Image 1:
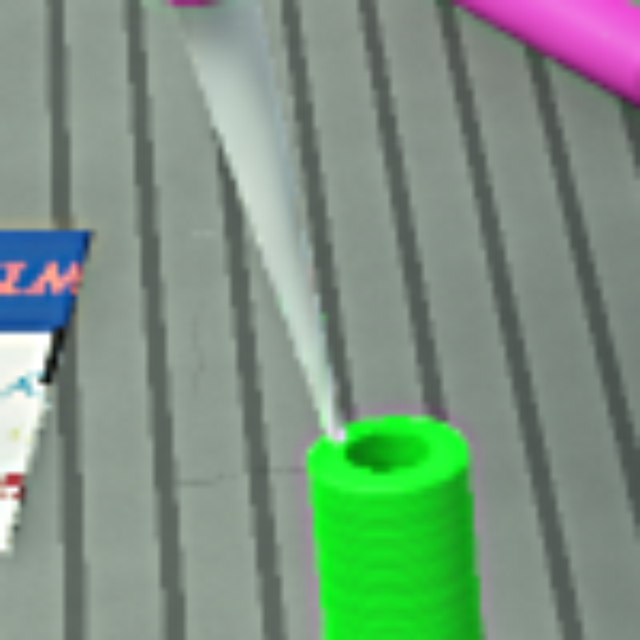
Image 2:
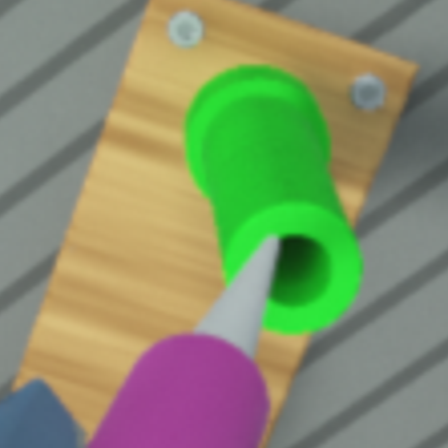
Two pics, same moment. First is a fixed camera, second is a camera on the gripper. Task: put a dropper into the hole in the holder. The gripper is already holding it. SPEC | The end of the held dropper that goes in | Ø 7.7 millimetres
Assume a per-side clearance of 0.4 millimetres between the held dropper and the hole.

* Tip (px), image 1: [337, 438]
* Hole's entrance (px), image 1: [388, 451]
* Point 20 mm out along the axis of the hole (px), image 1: [371, 256]
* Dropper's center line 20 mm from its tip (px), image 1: [288, 261]
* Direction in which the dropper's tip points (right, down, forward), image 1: [0.11, 0.75, 0.65]
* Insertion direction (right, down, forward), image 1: [-0.01, 0.86, 0.52]
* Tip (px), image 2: [271, 242]
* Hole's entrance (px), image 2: [294, 271]
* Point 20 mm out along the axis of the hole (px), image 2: [312, 333]
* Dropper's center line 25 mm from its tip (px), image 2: [239, 311]
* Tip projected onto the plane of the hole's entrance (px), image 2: [270, 238]
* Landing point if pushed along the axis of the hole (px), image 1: [338, 455]
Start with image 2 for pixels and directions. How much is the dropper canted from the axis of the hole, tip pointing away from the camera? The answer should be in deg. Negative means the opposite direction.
5
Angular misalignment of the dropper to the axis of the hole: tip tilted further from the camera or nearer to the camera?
Further
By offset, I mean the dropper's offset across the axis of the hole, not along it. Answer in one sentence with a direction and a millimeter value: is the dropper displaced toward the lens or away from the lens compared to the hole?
It is displaced 4 mm toward the lens.
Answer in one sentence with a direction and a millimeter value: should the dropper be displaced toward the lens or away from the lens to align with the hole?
It should be displaced 4 mm away from the lens.
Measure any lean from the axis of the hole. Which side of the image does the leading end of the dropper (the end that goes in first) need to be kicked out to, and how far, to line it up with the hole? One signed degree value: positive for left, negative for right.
10°
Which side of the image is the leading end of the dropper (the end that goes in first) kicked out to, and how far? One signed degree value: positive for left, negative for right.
-10°
